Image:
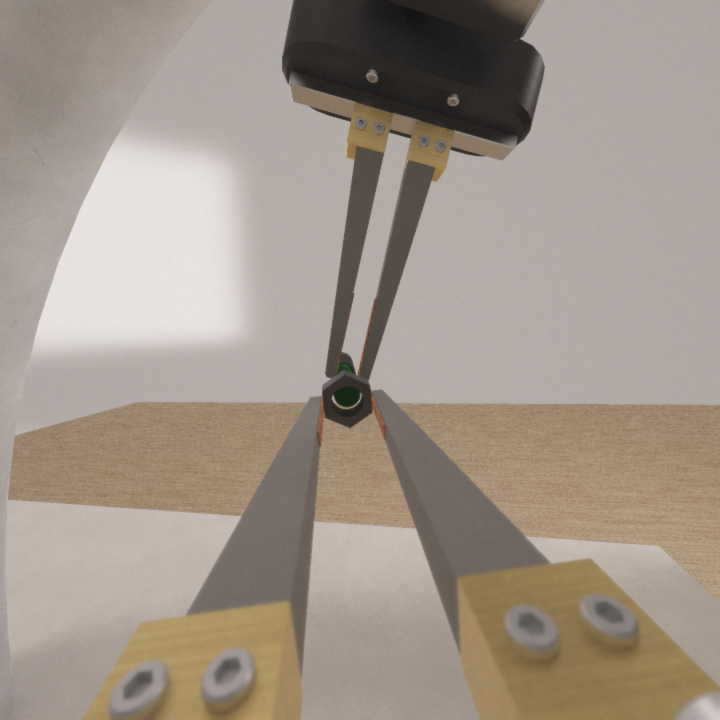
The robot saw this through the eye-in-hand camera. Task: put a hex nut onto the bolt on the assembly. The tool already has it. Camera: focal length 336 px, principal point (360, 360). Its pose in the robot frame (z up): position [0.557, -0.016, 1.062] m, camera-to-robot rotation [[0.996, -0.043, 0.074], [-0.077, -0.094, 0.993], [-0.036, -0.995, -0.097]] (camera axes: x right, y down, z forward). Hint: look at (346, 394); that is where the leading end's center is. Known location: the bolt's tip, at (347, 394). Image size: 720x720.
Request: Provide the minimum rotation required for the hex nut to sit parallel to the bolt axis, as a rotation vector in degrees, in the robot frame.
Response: [0, 0, 0]
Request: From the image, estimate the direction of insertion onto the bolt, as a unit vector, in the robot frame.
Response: [0.00, 1.00, 0.08]
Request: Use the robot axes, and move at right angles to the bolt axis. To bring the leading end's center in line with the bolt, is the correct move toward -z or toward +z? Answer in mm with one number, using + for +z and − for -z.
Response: 0.0
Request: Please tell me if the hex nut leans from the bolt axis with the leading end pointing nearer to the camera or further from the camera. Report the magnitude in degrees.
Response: 0.1° further
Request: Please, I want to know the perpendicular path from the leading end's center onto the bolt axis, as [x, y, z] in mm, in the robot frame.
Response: [0.2, 0.0, 0.0]
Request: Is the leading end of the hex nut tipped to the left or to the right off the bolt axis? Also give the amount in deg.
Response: 0.2° right
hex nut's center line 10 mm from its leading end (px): (347, 401)
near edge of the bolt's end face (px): (345, 381)
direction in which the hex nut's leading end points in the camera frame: [-0.08, -0.17, 0.98]
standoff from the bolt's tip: 0.2 mm
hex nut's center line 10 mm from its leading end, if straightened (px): (347, 401)
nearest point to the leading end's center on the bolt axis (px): (347, 394)
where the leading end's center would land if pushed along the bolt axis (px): (346, 394)
